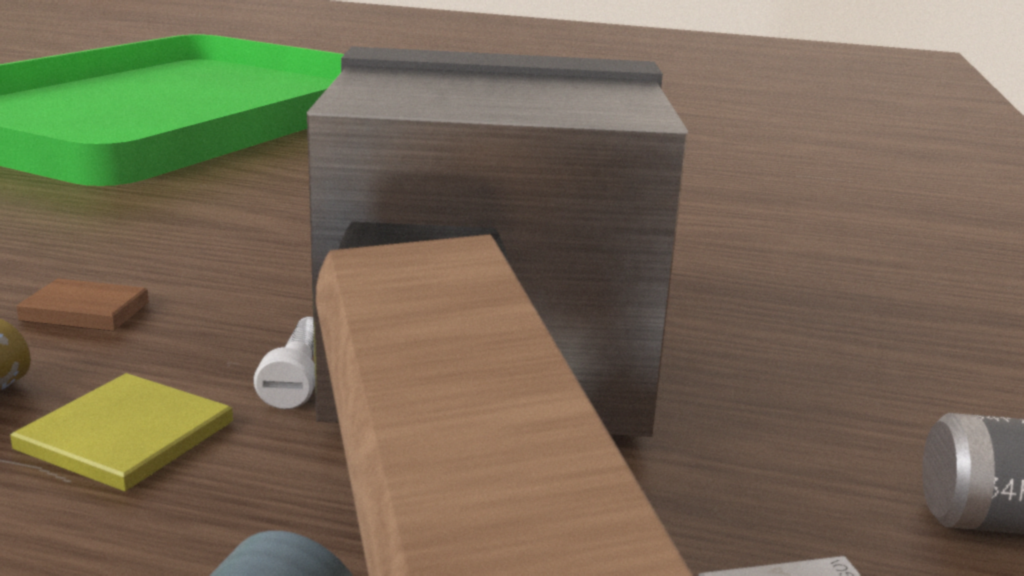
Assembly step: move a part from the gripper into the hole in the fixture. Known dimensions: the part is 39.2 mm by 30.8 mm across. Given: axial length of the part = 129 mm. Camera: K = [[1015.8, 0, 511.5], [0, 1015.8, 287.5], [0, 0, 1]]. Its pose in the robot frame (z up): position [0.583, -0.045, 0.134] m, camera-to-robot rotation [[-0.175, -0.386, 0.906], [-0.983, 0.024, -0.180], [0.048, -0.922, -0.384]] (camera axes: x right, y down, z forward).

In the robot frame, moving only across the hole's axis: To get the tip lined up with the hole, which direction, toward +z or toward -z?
-z
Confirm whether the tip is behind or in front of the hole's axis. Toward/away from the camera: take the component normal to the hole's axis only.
in front
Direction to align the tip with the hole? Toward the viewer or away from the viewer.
away
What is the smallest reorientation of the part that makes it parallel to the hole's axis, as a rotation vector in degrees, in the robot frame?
[1, 4, -15]
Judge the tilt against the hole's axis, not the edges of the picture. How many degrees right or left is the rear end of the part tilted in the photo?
16° right.
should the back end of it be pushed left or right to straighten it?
left
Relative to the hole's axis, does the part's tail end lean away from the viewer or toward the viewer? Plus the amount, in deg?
away, 1°
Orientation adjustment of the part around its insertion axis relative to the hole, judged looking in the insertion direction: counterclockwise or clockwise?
clockwise
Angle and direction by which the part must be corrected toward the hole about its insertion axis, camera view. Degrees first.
3° clockwise
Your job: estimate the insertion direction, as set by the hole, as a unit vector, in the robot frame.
[0.98, -0.18, 0.00]
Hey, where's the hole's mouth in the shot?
(422, 271)
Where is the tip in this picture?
(413, 292)
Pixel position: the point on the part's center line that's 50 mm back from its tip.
(466, 432)
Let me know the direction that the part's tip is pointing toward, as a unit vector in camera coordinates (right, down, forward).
[-0.25, -0.45, 0.86]
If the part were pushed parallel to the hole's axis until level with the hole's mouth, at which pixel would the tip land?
(424, 247)
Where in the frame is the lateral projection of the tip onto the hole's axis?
(411, 319)
